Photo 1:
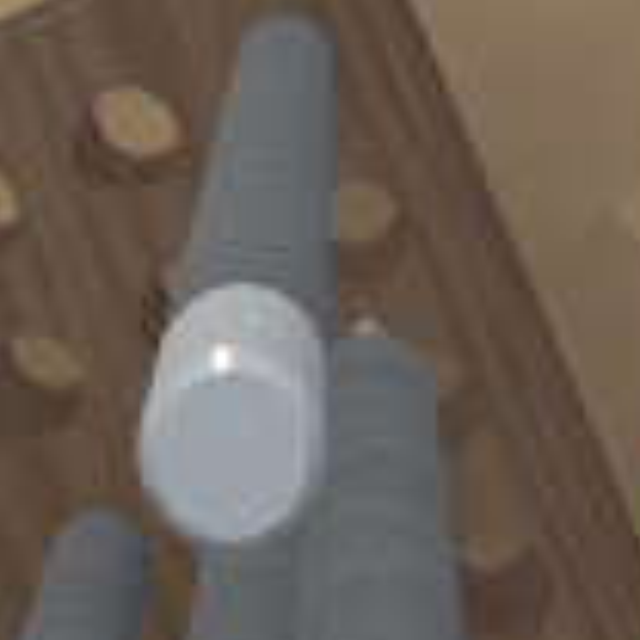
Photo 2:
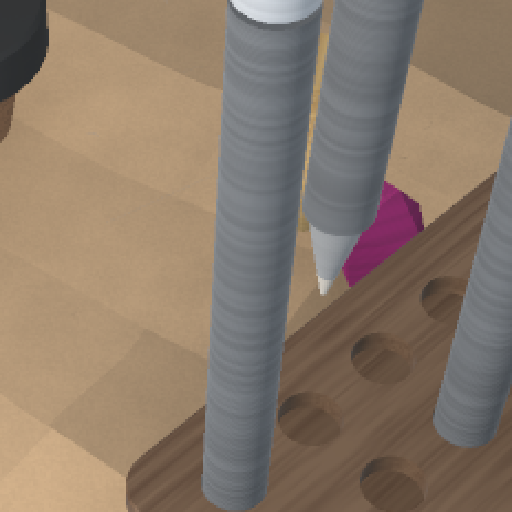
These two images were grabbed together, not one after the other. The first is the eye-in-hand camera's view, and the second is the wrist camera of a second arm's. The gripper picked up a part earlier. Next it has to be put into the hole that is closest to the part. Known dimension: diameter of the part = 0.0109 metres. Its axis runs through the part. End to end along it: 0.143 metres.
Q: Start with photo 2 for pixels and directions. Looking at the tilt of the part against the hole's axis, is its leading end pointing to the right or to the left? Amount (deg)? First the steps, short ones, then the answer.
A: Leading end at (323, 291)
50 mm back along its center line: (373, 30)
If it were straight, that would be at (360, 34)
The difference has a component of 12.1 px to the right
At about 7.93 px/mm, that's 12.1 / 7.93 = 1.5 mm
Its rear end leans asin(1.5 / 50) = 2° that way, so its leading end points to the left
Answer: 2 deg left
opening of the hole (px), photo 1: (353, 238)
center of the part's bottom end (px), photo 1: (367, 326)
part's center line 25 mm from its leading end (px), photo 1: (371, 434)
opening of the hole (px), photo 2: (310, 418)
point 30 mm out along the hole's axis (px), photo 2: (327, 304)
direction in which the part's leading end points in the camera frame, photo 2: [-0.03, 0.54, 0.84]
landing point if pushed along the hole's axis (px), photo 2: (305, 414)
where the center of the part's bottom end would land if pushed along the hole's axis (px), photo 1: (363, 234)
